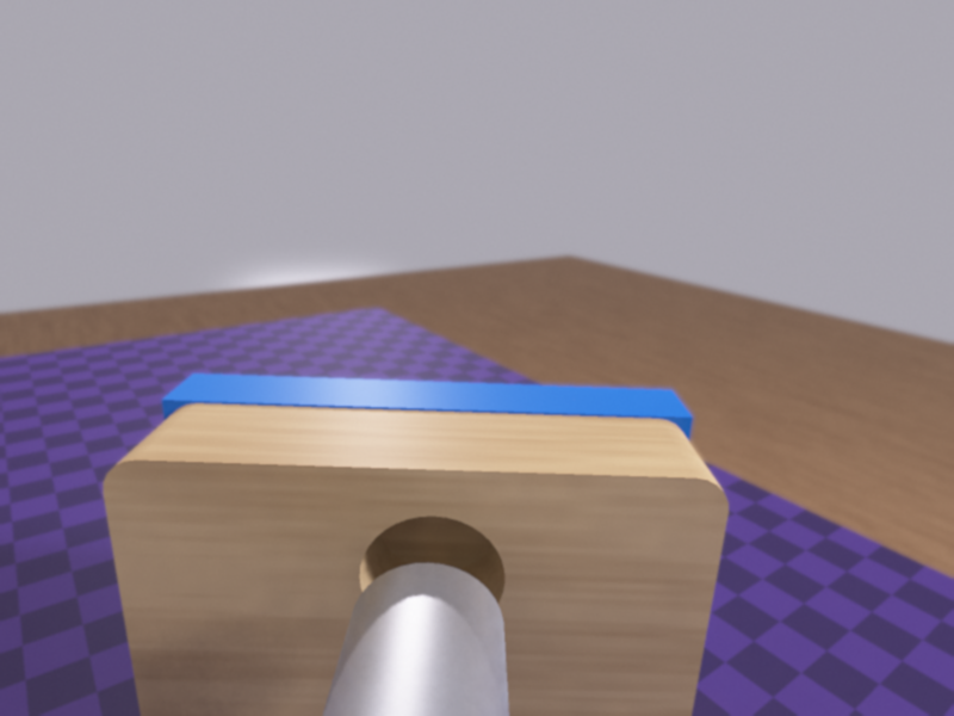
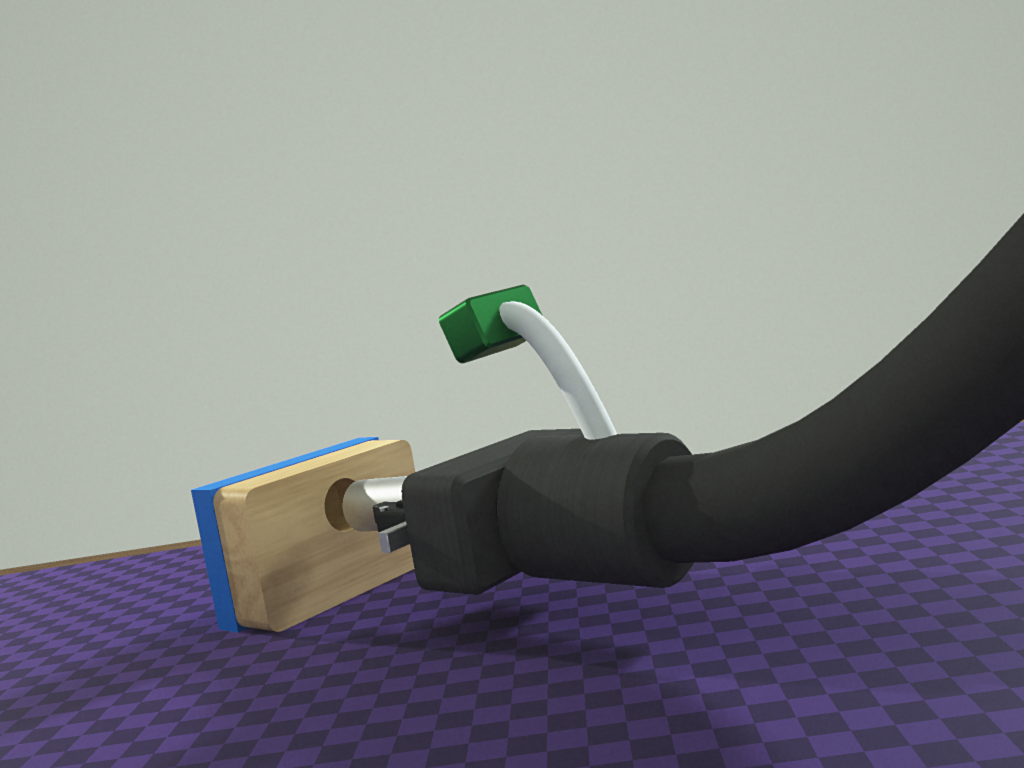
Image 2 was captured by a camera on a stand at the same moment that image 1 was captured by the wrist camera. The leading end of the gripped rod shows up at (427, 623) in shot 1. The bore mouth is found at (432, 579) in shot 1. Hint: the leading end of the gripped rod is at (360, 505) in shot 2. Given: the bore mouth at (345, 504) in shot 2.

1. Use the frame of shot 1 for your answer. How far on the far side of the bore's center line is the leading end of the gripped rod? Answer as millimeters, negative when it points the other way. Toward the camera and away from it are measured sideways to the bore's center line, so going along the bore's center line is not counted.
0.4
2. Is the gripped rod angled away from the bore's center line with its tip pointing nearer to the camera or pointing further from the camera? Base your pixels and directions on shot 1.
Further
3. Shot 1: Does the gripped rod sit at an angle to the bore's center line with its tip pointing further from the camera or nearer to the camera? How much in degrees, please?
Further, 4°
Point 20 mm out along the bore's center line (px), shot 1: (424, 652)
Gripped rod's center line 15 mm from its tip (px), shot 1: (421, 683)
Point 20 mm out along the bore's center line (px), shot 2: (369, 505)
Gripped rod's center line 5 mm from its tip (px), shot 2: (366, 505)
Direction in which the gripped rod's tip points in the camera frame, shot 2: [-0.76, 0.12, 0.64]
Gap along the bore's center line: 12.5 mm
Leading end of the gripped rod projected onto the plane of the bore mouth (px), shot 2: (345, 505)
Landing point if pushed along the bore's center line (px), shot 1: (432, 580)
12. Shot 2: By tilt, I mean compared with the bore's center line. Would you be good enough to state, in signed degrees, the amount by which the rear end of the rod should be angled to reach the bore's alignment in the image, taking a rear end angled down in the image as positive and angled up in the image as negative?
+3°
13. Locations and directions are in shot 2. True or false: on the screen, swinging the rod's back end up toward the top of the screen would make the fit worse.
True
